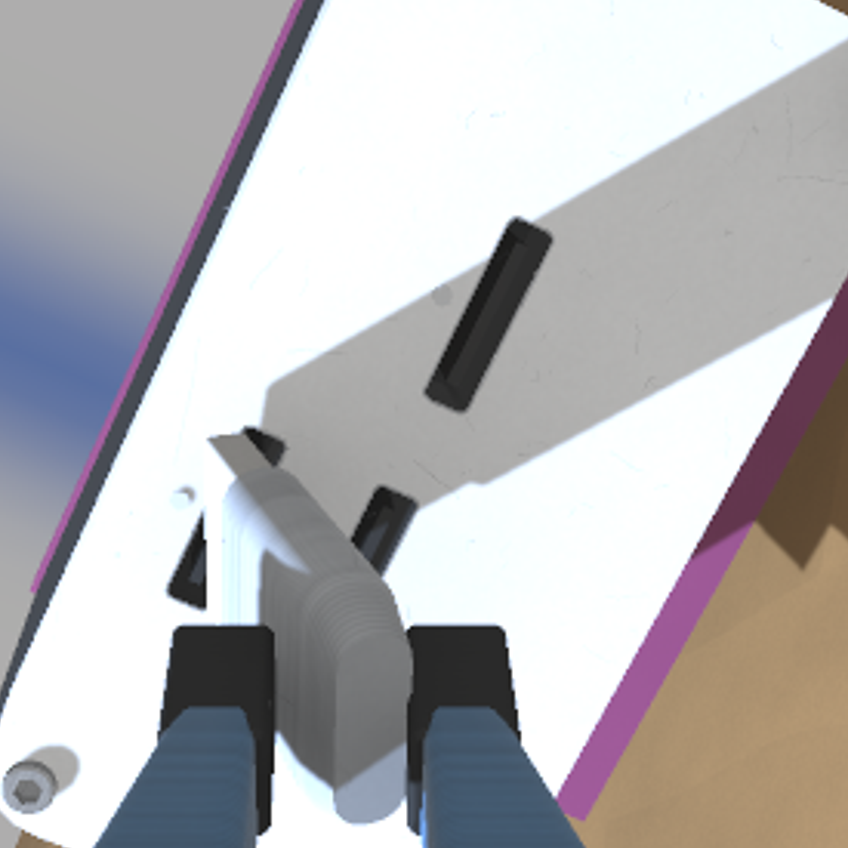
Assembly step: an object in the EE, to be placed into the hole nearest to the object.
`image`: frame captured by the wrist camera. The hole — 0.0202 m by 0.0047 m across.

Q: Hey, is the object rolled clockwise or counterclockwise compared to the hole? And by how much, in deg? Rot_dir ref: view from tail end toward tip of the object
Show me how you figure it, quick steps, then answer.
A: Across its tip, its midline runs from (205, 526) to (246, 521)
Matched to the hole, that would run from (207, 517) to (244, 529)
So it's rolled about 25° counterclockwise
Final answer: counterclockwise, 25°
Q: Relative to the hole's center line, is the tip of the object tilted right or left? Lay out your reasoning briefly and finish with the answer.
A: Tip at (226, 523)
30 mm back along its center line: (323, 662)
If it were straight, that would be at (220, 635)
The difference has a component of 105.4 px right
At about 11.7 px/mm, that's 105.4 / 11.7 = 9.0 mm
Its tail end leans asin(9.0 / 30) = 17° that way, so its tip points left
Final answer: left
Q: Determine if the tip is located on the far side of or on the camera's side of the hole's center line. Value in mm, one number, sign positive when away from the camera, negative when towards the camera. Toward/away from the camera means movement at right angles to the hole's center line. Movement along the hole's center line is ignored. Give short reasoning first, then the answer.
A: Tip at (226, 523), hole at (225, 519)
Gap along the axis ≈ 1.8 mm
Pushed straight in, it lands at (226, 518)
Its miss has a component of 1.2 px towards the camera
Scale that way ≈ 9.18 px/mm
Offset = 1.2 / 9.18 = 0.1 mm
Final answer: -0.1
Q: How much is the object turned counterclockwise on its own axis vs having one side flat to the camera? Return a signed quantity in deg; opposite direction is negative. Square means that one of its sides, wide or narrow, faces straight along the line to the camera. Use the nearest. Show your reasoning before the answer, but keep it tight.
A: Across its tip, its midline runs from (205, 526) to (246, 521)
Square to the camera, that would run from (208, 536) to (243, 511)
So it's rolled about 31° clockwise
Final answer: -31
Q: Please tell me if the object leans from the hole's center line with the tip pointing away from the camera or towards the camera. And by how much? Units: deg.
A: towards, 6°
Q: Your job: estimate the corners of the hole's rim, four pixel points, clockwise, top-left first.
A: (245, 424), (287, 443), (206, 611), (165, 593)
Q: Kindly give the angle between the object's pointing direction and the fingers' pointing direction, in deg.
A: 21°
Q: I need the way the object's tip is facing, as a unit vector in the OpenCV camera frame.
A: [-0.34, -0.37, 0.86]
